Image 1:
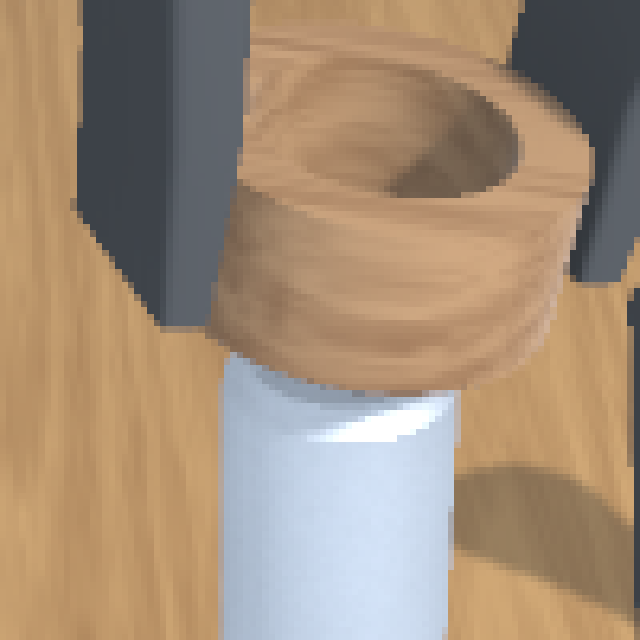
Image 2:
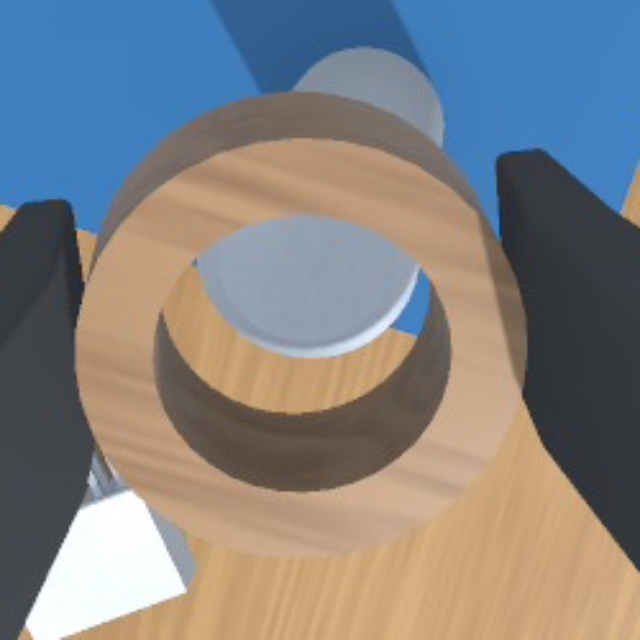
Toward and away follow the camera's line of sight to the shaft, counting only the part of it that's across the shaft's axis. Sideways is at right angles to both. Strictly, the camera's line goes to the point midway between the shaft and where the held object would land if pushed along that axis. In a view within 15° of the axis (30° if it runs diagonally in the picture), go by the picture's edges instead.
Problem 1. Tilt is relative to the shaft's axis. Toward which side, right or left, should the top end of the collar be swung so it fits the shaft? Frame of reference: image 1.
left
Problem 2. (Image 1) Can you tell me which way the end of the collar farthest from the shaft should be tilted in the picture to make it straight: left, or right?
Left
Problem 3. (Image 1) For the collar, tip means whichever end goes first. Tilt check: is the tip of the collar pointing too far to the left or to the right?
left
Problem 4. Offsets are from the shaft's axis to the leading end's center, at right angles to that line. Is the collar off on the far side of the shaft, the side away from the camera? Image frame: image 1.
No
